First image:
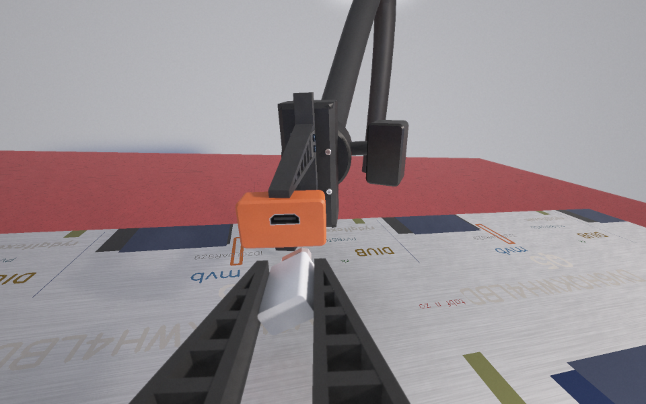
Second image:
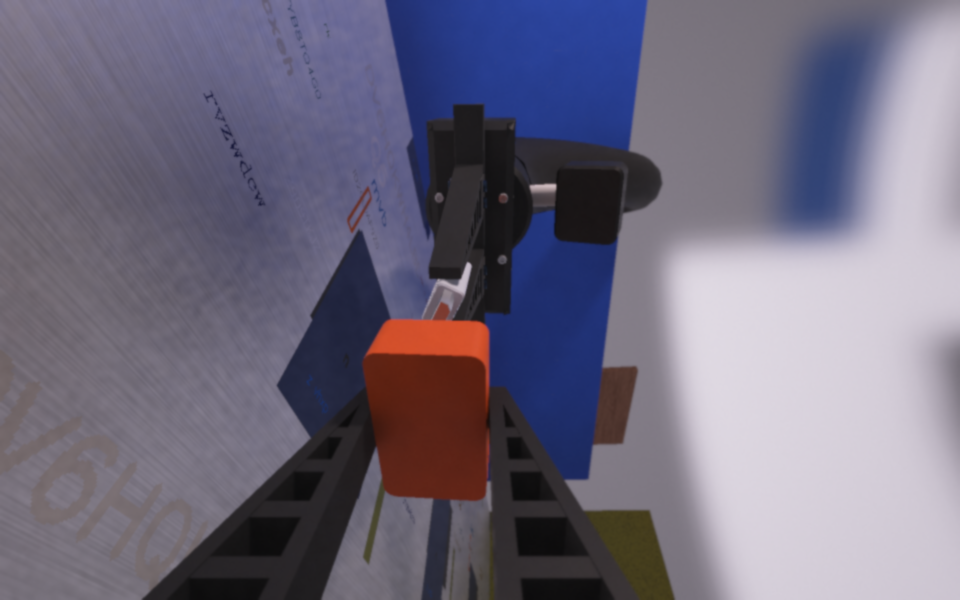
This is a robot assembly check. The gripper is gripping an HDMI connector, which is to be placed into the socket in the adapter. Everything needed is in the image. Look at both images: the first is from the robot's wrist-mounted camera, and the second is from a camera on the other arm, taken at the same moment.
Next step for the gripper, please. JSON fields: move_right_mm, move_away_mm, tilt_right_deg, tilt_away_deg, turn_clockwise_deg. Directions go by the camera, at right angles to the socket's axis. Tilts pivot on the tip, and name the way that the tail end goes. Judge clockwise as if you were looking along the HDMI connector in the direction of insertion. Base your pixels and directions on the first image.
{"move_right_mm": -8.1, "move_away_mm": -5.5, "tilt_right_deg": 0, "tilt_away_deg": 0, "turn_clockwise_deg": 27}

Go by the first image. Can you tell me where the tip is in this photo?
[294, 255]

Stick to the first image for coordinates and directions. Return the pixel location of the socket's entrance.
[284, 219]

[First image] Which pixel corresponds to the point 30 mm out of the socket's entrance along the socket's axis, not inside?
[276, 248]

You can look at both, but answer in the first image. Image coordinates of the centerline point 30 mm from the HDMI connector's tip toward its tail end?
[288, 303]

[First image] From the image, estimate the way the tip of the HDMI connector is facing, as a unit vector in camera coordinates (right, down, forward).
[-0.02, -0.34, 0.94]

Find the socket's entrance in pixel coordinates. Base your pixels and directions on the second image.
[451, 386]

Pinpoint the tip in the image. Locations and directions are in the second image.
[438, 321]

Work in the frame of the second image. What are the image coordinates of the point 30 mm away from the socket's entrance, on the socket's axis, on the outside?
[463, 329]

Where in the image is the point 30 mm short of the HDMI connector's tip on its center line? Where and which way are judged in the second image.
[450, 282]

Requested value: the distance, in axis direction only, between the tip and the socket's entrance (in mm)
23.9 mm

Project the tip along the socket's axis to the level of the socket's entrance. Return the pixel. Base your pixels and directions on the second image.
[423, 365]

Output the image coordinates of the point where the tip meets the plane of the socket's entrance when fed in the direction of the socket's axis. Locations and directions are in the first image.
[298, 231]

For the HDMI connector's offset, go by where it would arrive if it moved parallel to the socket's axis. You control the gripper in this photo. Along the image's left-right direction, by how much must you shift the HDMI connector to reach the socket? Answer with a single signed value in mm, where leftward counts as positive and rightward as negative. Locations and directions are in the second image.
-8.8 mm

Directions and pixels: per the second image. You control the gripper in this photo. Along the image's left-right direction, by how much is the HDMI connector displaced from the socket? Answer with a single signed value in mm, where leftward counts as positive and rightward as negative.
+8.8 mm
